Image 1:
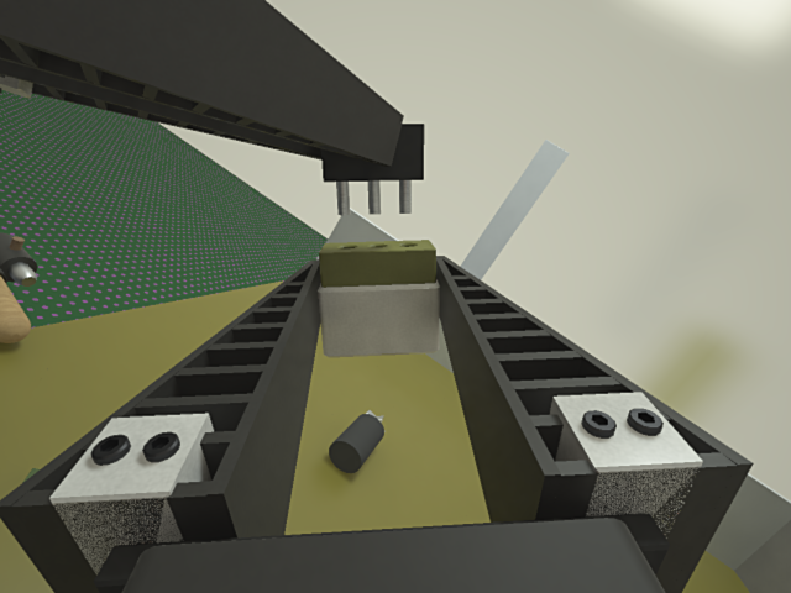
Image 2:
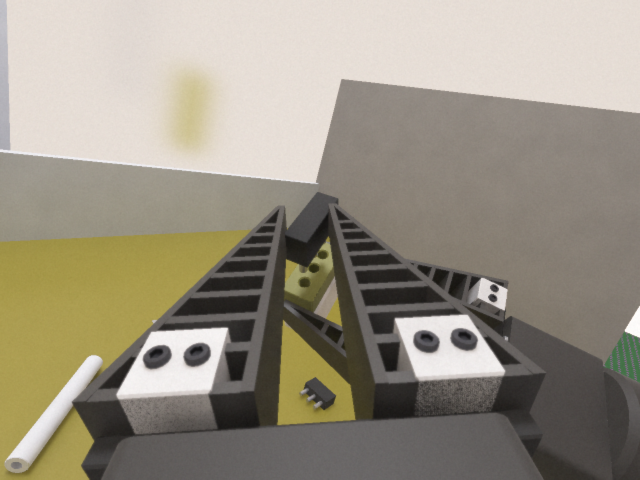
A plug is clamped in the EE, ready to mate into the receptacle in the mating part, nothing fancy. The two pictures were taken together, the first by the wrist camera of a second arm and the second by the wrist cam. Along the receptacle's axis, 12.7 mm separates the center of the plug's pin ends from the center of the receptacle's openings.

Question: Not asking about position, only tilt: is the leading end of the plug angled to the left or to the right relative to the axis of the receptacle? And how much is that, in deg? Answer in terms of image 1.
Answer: 0°
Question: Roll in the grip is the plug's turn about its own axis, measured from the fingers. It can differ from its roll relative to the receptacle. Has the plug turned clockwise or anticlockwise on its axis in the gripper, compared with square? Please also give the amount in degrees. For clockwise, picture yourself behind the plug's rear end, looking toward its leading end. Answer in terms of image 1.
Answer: Clockwise, 30°
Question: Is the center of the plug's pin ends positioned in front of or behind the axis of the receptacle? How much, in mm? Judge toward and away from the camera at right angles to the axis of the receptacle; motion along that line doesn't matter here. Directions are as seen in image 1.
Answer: 0.0 mm
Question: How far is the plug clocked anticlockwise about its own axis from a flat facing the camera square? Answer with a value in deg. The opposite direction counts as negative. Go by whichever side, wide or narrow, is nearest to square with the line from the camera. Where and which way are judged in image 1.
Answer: 0
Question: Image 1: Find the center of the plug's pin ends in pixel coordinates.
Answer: (374,213)
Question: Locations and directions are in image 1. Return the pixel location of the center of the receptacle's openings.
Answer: (377,245)
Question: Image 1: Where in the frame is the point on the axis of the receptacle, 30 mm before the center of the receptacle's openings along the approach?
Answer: (374,167)
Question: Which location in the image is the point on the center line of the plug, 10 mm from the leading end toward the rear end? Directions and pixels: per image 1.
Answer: (374,187)
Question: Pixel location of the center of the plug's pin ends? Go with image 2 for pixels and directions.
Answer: (313,255)
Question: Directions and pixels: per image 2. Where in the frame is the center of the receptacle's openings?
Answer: (313,267)
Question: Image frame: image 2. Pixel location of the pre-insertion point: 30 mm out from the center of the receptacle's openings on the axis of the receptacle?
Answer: (313,234)
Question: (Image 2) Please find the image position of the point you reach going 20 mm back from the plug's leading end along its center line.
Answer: (312,231)
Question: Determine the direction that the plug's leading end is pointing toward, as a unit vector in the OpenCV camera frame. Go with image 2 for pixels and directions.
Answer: [0.00, 0.68, 0.73]
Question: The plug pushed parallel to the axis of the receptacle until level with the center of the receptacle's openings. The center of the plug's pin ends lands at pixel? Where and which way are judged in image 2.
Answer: (313,268)
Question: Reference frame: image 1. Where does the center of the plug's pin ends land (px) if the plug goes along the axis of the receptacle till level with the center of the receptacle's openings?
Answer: (376,245)
